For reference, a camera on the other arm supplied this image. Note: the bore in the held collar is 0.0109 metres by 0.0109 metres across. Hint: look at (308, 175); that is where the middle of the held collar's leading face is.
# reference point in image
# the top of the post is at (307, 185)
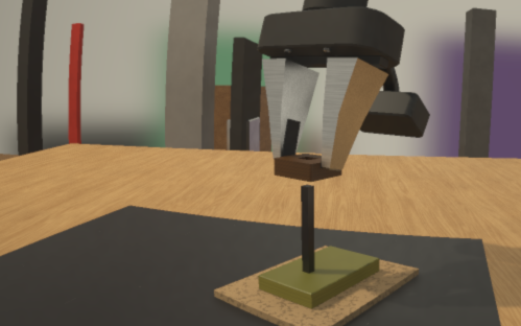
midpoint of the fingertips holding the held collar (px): (306, 165)
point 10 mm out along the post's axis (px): (307, 171)
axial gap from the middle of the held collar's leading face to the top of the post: 7.5 mm
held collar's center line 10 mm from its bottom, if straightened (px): (308, 160)
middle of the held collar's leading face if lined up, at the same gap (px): (307, 174)
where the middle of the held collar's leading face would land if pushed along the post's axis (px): (307, 186)
